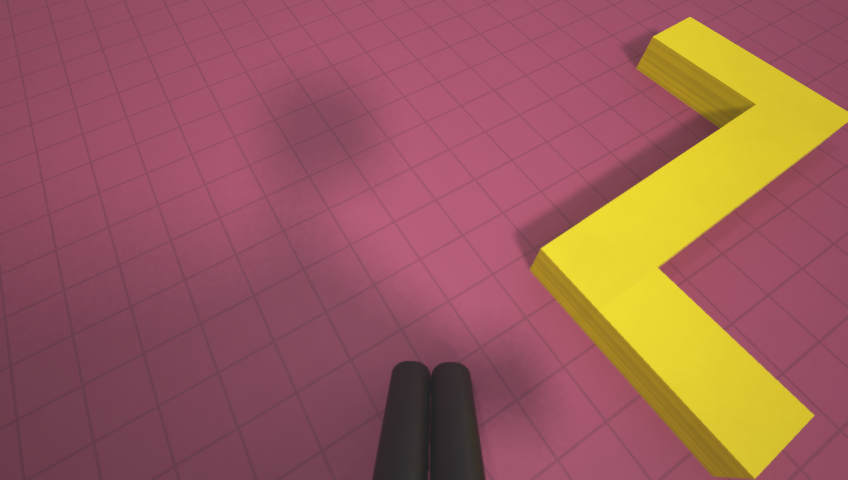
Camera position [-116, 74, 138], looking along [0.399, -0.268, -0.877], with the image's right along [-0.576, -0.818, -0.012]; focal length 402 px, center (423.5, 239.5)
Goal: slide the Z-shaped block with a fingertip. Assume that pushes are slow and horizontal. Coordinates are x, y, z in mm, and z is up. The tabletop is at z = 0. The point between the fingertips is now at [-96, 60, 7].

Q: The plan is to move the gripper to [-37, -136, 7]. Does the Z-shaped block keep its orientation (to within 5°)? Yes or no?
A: No

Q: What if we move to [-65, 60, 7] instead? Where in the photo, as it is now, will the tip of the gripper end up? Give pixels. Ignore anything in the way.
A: [378, 297]
